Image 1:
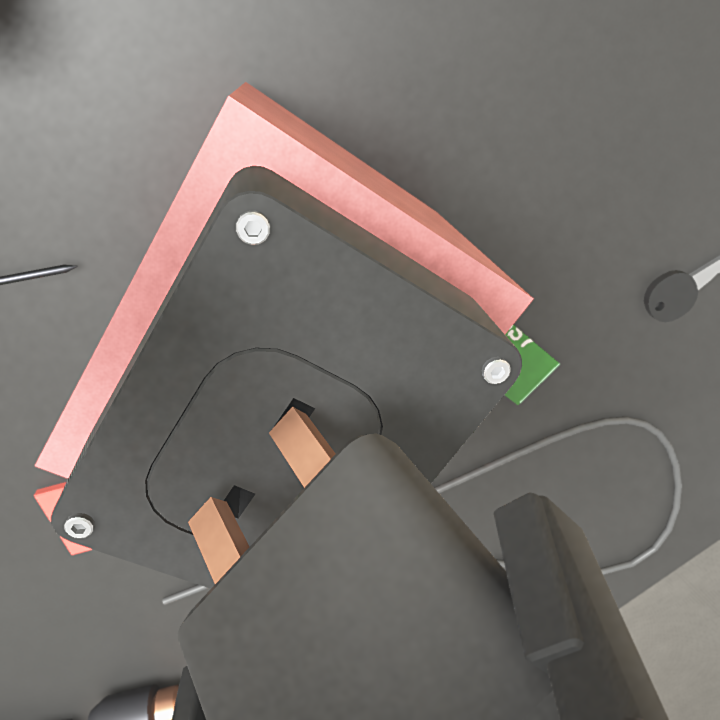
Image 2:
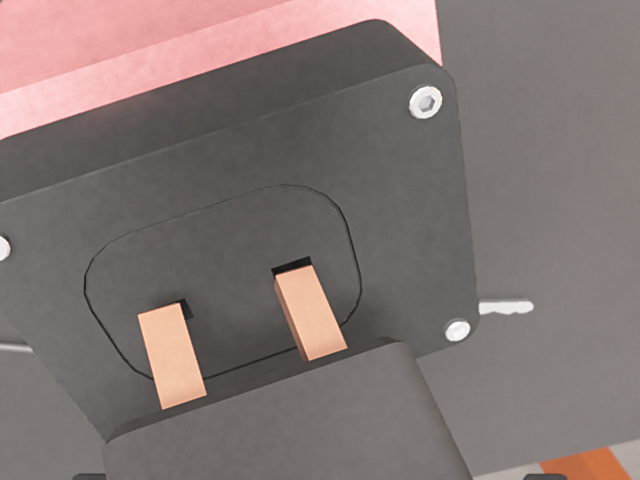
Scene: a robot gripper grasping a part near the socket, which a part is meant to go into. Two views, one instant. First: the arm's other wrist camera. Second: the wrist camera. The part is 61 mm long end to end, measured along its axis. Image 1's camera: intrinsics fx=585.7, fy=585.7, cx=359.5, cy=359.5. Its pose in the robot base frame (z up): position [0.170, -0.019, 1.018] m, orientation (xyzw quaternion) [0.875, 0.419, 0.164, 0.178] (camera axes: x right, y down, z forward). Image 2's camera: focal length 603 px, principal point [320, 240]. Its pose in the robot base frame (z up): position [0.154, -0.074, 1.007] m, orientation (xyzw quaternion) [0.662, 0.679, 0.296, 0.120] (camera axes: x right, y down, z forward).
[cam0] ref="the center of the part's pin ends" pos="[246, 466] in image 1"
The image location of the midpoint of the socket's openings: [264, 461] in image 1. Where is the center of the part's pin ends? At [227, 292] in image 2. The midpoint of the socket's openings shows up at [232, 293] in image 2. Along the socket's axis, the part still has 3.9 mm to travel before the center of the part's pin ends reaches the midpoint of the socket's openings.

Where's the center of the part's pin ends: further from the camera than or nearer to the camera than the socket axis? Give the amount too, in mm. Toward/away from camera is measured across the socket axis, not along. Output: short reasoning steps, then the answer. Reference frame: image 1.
Image 1: tip at [246, 466], socket at [264, 461]
Image 2: tip at [227, 292], socket at [232, 293]
Let g be the gap along the axis, d the offset away from image 1's camera, and s the offset to the right in image 1
s ≈ -3.3 mm
In image 1 it looks 0.9 mm out along the axis: 0.59 g + 0.81 d + 0.02 s = 0.9
In image 2 it looks -0.7 mm across the axis (right is positive): -0.78 d + 0.62 s = -0.7
Solving: g = 4.0 mm, d = -1.7 mm
Answer: nearer, 1.7 mm

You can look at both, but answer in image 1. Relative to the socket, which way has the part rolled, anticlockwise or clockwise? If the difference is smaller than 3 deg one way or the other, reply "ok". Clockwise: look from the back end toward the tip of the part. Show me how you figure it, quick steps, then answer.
Across its tip, its midline runs from [195, 522] to [298, 408]
Matched to the socket, that would run from [210, 524] to [285, 404]
So it's rolled about 13° clockwise
Answer: clockwise

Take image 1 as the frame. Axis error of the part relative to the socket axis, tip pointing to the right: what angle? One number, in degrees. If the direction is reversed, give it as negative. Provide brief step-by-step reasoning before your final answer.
Tip at [246, 466]
30 mm back along its center line: [325, 603]
If it were straight, that would be at [238, 602]
The difference has a component of 88.2 px to the right
At about 7.19 px/mm, that's 88.2 / 7.19 = 12.3 mm
Its back end leans asin(12.3 / 30) = 24° that way, so its tip points to the left
Answer: -24

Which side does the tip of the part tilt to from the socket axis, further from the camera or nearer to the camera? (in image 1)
nearer

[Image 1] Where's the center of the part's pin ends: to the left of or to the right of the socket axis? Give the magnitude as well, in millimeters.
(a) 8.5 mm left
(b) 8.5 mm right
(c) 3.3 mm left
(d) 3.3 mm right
c

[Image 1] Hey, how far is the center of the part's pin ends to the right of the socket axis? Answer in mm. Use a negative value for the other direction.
-3.3
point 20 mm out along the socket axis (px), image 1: [263, 537]
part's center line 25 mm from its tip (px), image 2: [279, 442]
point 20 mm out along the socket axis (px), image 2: [248, 381]
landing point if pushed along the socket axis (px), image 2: [225, 277]
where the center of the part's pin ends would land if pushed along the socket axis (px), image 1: [247, 453]

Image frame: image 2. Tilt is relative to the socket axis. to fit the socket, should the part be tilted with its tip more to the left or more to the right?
right
